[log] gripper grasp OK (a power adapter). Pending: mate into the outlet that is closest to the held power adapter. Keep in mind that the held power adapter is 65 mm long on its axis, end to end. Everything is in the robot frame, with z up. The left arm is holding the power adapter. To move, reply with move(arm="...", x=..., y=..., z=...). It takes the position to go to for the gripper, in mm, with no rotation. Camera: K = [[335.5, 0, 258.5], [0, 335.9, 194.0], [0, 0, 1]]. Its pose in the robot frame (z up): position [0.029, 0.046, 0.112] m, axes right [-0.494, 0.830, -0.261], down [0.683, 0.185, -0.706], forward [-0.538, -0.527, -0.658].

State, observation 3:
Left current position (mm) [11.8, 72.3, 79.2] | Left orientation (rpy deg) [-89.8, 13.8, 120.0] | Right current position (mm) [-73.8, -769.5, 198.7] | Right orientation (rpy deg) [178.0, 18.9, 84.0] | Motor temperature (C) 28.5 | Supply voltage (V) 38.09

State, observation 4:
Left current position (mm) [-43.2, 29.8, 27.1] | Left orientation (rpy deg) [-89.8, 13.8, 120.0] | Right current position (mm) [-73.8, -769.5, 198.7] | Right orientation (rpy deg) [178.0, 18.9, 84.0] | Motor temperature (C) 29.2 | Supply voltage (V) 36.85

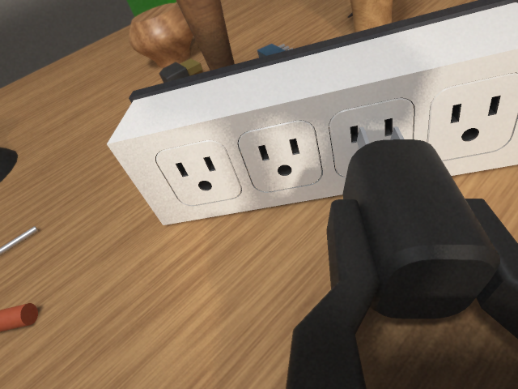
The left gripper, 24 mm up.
move(arm="left", x=-43.2, y=29.8, z=51.1)
